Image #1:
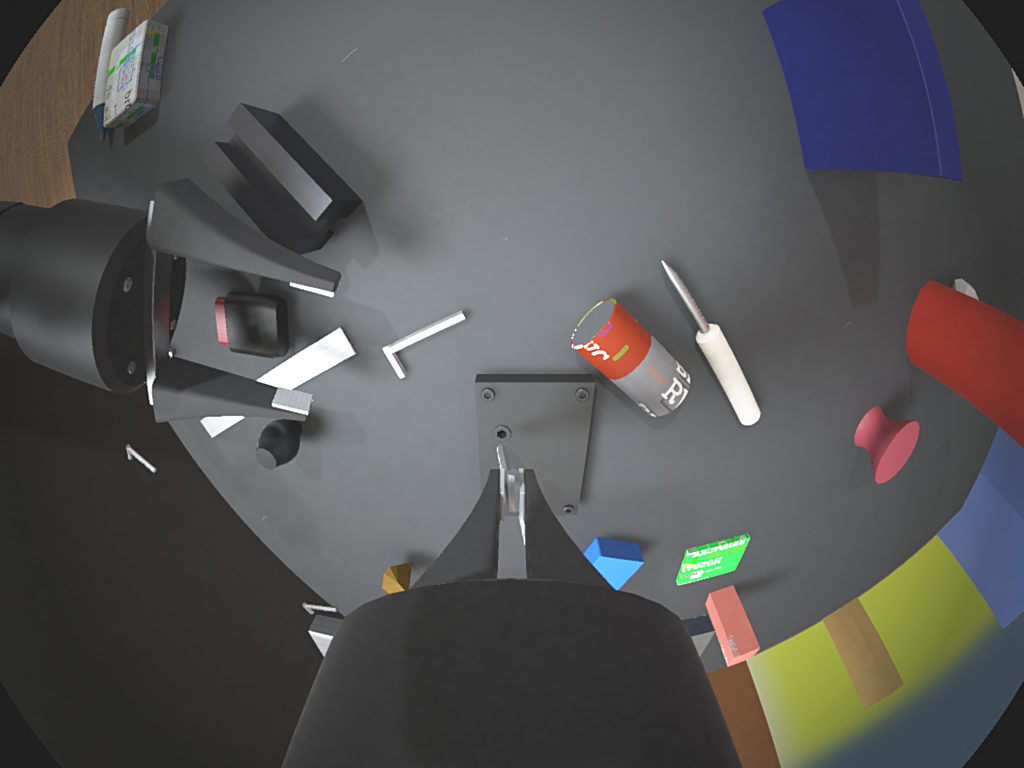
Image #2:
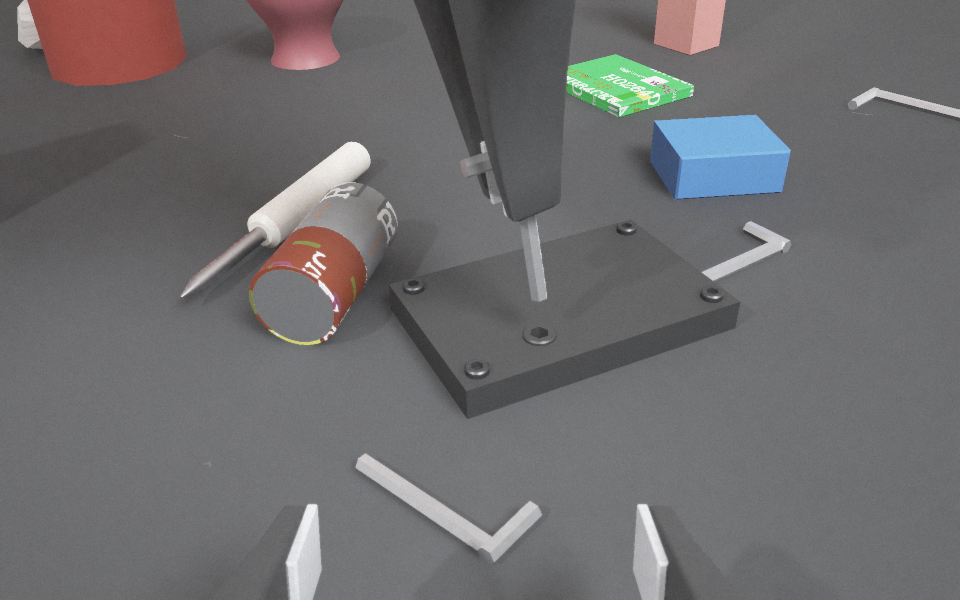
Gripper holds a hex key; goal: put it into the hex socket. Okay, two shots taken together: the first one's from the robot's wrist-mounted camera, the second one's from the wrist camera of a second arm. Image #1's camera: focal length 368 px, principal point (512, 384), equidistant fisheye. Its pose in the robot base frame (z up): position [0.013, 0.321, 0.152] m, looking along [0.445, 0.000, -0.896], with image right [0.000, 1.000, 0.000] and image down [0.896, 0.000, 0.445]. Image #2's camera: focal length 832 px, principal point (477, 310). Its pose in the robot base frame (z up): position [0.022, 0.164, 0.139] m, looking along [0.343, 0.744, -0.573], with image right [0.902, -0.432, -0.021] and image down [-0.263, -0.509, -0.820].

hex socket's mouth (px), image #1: (501, 434)
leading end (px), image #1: (501, 447)
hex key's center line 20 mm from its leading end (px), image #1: (507, 473)
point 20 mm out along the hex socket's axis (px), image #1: (500, 460)
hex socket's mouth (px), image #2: (539, 332)
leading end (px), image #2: (539, 298)
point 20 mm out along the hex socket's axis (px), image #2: (541, 267)
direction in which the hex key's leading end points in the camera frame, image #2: [0.16, 0.85, 0.50]
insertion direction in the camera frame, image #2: [0.02, 0.82, 0.57]
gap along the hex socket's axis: 10.9 mm
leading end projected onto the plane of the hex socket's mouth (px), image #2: (538, 332)
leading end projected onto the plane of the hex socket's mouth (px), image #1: (501, 433)
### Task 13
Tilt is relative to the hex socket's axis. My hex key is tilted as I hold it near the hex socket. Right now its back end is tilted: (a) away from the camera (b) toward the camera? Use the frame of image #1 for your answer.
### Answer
b
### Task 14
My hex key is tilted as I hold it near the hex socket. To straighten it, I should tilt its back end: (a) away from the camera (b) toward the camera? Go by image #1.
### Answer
a
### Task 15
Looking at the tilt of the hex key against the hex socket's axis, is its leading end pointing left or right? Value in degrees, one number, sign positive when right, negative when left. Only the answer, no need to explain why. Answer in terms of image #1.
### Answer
-7.6
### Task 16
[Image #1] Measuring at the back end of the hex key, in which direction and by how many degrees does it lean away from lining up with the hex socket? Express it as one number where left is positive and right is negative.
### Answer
-7.6°
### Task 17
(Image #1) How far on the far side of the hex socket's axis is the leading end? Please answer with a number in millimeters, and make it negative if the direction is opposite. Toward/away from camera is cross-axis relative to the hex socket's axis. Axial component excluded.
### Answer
-0.2
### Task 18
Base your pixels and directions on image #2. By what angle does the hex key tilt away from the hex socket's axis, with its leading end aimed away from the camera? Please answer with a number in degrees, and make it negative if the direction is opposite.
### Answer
-4.1
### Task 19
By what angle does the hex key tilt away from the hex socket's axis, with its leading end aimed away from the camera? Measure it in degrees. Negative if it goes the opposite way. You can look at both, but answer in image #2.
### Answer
-4.1
